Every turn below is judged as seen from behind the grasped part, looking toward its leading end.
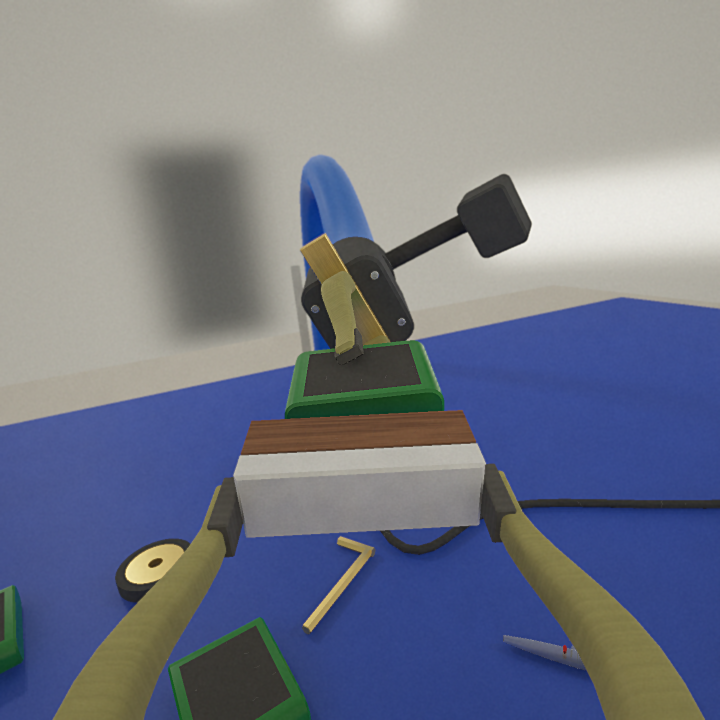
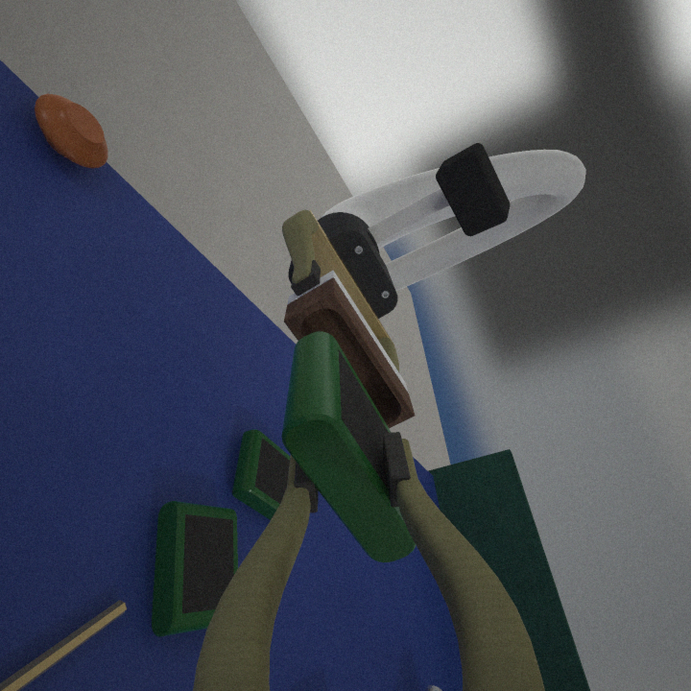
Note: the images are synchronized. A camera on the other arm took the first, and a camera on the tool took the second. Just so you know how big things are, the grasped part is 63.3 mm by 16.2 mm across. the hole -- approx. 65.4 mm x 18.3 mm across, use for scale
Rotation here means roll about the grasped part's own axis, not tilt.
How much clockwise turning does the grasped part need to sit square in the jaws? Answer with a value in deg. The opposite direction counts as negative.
24
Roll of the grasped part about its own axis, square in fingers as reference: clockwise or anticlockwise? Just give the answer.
Anticlockwise
